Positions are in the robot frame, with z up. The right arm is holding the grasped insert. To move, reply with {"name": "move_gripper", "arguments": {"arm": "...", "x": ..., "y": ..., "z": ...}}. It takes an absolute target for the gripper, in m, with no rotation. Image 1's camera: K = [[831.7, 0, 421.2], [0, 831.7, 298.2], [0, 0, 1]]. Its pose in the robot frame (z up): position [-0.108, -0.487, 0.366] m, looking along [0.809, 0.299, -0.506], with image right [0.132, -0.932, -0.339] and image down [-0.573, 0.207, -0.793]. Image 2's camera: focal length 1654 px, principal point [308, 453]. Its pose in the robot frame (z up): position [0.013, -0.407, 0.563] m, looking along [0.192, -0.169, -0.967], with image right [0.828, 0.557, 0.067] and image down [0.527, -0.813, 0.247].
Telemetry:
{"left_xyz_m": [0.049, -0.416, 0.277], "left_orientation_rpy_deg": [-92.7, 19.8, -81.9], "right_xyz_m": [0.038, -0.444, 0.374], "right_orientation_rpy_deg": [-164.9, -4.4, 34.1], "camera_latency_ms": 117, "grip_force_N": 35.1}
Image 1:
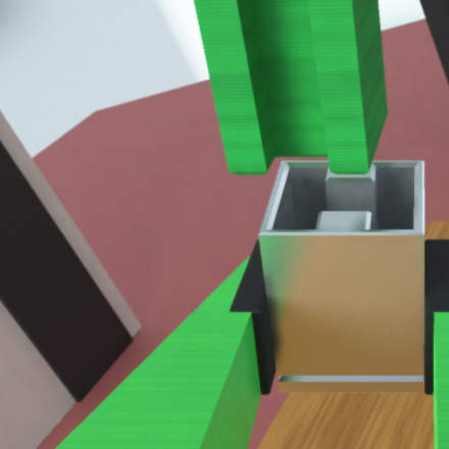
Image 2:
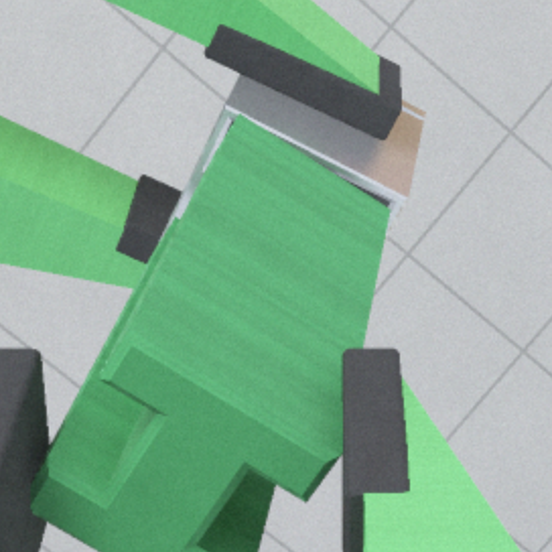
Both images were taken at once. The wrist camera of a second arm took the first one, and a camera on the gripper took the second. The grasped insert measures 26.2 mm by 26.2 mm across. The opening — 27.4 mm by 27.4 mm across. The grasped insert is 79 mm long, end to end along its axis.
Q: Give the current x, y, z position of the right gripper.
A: [0.038, -0.444, 0.374]

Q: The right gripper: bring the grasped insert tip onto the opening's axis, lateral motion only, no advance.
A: {"name": "move_gripper", "arguments": {"arm": "right", "x": 0.040, "y": -0.449, "z": 0.372}}
